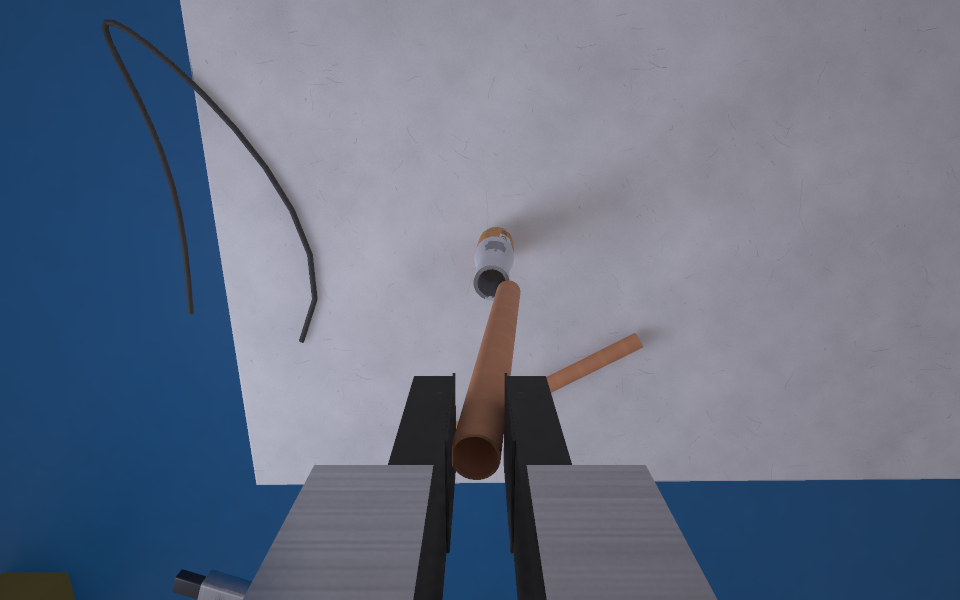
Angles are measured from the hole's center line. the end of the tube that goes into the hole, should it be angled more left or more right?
left
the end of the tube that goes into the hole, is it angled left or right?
right
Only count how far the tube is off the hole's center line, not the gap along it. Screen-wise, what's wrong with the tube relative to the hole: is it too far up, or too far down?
It's too far down on the screen.
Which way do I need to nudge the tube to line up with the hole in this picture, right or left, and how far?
Left, 8 mm
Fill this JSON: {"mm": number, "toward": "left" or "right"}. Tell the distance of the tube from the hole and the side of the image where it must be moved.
{"mm": 8, "toward": "left"}
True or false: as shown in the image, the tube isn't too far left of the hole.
True
